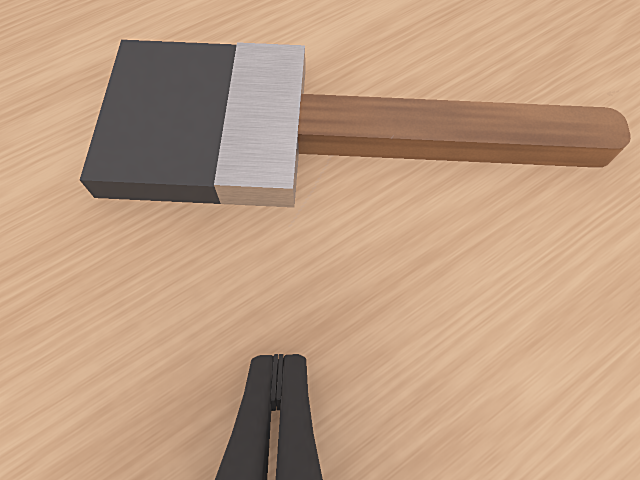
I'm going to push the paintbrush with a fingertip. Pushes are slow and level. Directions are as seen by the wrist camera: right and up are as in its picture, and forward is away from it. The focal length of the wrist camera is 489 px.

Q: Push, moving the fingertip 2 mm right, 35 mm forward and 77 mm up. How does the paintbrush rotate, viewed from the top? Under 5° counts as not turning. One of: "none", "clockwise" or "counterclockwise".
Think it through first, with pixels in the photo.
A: The push goes from (279, 359) to (291, 127).
In the photo, it goes mostly up.
The center of mass is at (293, 123).
The push's line passes through the center of mass.
Pushing up, through the center of mass, slides it with almost no turn.
Answer: none
